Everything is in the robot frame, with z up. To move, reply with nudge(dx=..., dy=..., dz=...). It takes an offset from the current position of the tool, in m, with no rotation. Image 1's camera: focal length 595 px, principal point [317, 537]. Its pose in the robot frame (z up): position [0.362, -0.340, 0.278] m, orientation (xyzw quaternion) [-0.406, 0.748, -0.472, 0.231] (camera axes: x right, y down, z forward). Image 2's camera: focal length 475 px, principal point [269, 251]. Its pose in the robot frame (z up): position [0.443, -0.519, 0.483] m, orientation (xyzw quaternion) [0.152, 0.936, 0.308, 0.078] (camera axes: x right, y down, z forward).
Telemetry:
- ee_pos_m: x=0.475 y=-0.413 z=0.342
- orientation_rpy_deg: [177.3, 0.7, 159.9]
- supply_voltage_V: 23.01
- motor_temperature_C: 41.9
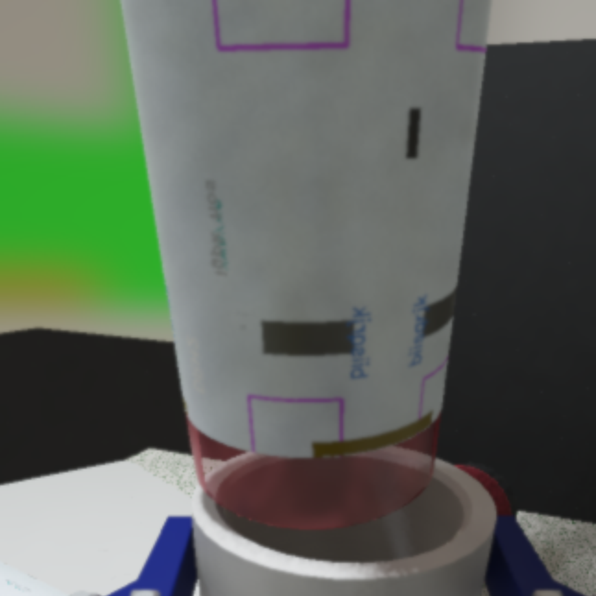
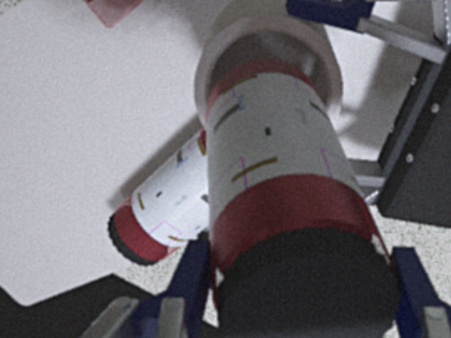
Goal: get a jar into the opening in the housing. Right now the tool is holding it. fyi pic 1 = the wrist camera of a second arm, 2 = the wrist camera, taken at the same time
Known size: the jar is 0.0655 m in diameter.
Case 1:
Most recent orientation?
[177.3, 0.7, 159.9]

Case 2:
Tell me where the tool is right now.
x=0.475 y=-0.413 z=0.342

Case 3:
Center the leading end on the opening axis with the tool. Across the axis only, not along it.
nudge(dx=-0.005, dy=-0.007, dz=0.000)
